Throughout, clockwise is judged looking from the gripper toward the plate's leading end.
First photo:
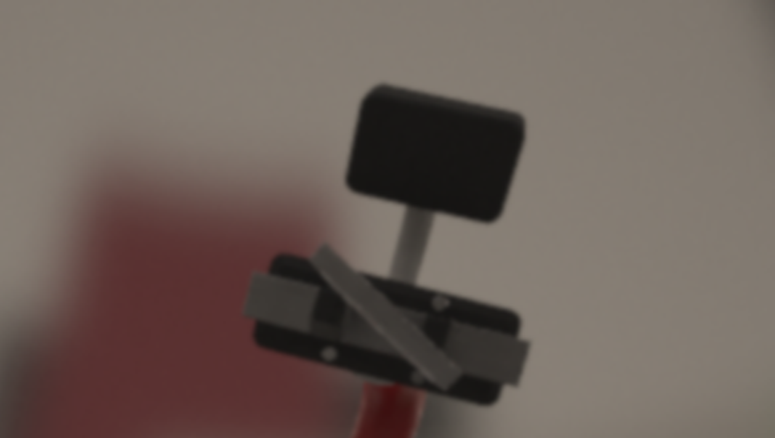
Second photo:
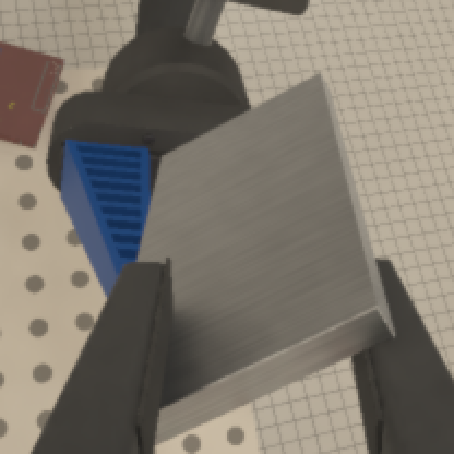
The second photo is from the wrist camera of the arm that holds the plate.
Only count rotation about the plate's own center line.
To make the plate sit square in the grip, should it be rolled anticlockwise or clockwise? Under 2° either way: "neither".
Clockwise
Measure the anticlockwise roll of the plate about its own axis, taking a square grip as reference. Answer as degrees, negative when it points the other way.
29
